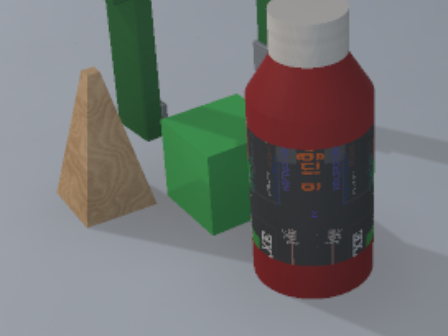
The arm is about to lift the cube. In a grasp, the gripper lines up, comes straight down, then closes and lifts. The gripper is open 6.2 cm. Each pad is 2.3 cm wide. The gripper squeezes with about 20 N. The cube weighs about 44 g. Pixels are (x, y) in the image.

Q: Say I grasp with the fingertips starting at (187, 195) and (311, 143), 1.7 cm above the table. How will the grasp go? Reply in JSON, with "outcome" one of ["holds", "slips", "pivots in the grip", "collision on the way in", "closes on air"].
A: {"outcome": "holds"}
